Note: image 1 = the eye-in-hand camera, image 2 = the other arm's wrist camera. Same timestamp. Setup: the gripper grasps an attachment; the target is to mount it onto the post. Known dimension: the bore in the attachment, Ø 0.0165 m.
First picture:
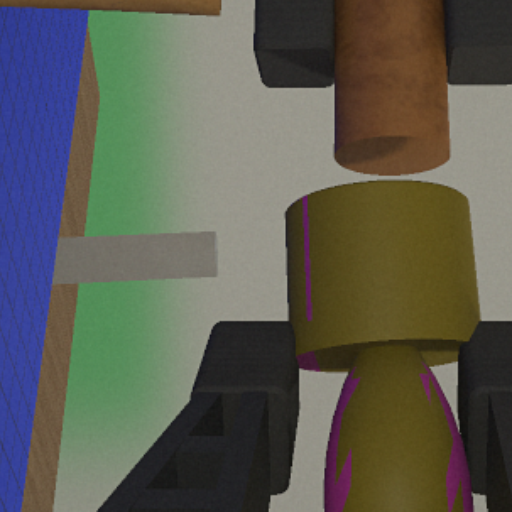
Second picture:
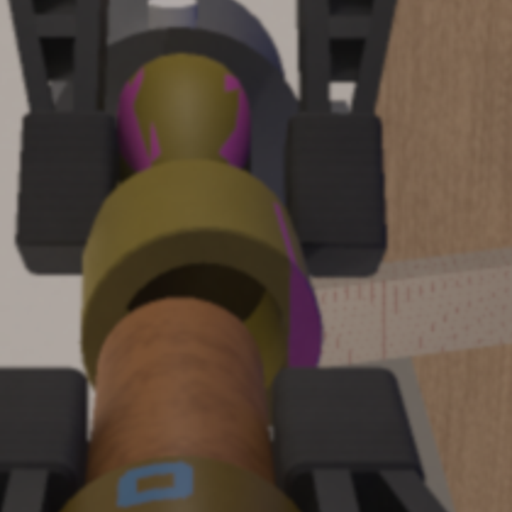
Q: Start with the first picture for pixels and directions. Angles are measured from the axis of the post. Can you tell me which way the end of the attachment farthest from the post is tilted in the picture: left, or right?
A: Right

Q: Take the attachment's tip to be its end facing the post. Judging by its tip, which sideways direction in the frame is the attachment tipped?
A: Left

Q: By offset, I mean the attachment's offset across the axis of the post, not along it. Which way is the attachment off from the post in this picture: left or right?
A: left

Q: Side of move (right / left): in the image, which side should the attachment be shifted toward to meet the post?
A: Right
